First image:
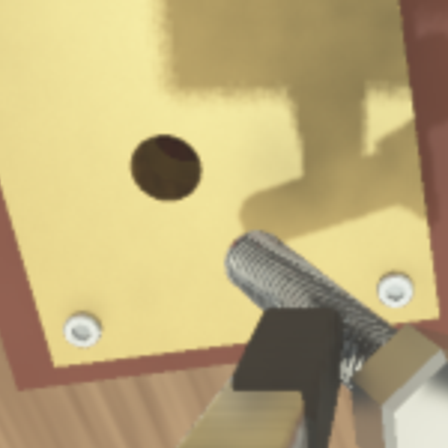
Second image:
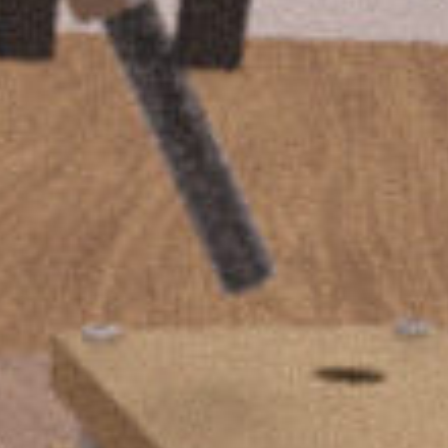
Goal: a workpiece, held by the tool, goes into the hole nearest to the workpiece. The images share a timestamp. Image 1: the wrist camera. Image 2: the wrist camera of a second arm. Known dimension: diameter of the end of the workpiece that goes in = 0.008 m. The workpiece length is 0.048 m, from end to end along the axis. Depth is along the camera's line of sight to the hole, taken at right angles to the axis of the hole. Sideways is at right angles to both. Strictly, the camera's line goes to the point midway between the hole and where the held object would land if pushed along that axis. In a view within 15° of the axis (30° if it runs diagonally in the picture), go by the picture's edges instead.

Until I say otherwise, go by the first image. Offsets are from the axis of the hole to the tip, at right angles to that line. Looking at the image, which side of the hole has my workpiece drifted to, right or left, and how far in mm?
Right, 14 mm
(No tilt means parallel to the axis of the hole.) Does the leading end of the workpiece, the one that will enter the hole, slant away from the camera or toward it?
away
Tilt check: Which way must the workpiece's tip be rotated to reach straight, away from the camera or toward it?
The tip must be rotated 14° toward the camera.
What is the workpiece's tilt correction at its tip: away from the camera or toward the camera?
The tip needs 14° toward the camera.
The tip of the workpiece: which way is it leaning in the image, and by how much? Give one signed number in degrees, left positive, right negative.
24°
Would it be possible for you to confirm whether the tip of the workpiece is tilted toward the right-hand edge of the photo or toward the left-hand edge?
It is tilted toward the left-hand edge.
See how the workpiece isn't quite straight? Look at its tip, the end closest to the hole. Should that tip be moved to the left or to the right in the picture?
Right
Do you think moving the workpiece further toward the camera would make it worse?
No
